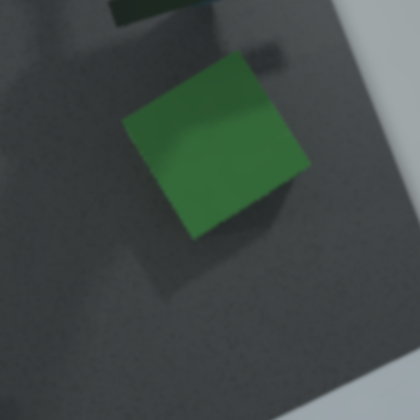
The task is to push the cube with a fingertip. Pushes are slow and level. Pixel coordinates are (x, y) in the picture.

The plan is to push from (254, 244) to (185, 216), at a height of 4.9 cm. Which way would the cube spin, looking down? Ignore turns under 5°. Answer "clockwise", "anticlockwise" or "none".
clockwise
